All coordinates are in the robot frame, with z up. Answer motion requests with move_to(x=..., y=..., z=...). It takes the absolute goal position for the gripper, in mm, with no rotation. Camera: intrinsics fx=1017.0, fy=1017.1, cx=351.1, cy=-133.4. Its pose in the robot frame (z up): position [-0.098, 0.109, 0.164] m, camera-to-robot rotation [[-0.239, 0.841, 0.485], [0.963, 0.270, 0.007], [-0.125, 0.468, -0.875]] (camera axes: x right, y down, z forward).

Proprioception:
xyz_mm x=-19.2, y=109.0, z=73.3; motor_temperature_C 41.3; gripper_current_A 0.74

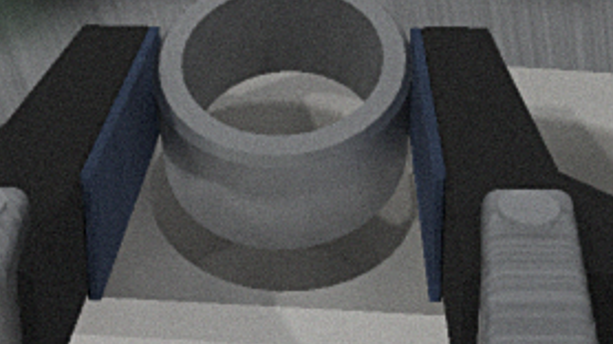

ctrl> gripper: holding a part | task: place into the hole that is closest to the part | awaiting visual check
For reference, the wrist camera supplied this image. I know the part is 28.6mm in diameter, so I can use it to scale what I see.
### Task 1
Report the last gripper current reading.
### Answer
0.74 A
